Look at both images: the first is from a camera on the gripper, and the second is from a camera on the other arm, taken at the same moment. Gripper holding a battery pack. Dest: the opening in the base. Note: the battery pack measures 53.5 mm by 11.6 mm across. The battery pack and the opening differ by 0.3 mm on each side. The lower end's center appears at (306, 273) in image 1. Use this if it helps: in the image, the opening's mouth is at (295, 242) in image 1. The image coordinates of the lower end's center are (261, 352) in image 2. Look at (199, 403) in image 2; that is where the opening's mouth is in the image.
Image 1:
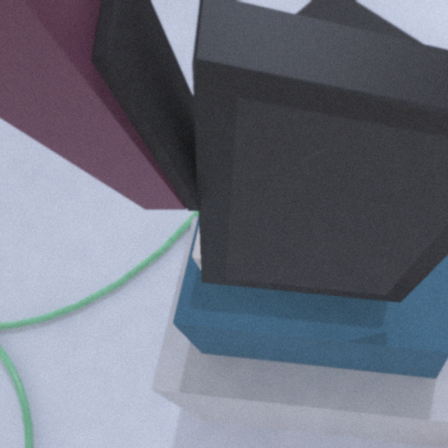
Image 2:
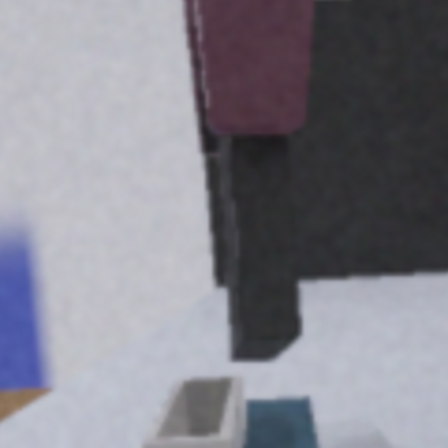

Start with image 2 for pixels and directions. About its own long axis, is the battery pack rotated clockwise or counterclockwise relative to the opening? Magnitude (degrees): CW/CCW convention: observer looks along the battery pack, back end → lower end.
6° counterclockwise

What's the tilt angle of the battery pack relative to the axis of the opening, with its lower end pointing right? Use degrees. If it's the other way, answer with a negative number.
-1

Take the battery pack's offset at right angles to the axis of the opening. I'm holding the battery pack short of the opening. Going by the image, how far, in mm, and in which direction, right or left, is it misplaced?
14.5 mm, right

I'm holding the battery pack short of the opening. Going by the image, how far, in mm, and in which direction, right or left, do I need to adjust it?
14.5 mm, left

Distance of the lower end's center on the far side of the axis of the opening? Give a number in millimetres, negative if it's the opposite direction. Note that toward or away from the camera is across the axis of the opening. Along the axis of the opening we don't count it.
+5.3

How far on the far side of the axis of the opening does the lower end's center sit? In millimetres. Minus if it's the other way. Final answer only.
+5.3

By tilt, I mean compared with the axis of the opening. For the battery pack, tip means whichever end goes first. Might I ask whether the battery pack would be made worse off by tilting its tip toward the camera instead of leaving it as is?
Yes
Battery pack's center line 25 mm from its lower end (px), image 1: (324, 231)
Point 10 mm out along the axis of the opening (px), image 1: (291, 224)
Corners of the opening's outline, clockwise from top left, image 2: (184, 380), (233, 377), (219, 435), (154, 438)
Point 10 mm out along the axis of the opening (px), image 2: (195, 358)
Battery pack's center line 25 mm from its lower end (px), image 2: (255, 242)
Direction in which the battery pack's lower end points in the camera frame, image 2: [0.04, 0.99, -0.12]
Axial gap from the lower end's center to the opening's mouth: 9.4 mm
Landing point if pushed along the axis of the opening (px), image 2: (264, 393)
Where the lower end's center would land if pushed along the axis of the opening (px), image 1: (309, 287)
